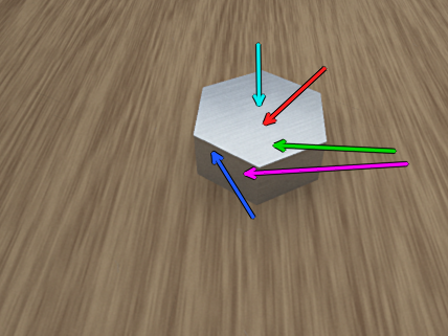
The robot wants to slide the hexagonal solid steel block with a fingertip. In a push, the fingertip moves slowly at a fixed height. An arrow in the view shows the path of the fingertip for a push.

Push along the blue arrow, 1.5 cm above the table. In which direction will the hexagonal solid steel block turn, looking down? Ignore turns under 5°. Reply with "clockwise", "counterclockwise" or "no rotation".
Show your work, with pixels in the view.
The push goes from (253, 216) to (213, 153).
In the view, it goes mostly up.
The center of mass is at (259, 132). Projected to the push's height, it's at (260, 128).
The push's line passes left of the center of mass.
Pushing up, left of the center of mass, turns it clockwise.
Answer: clockwise
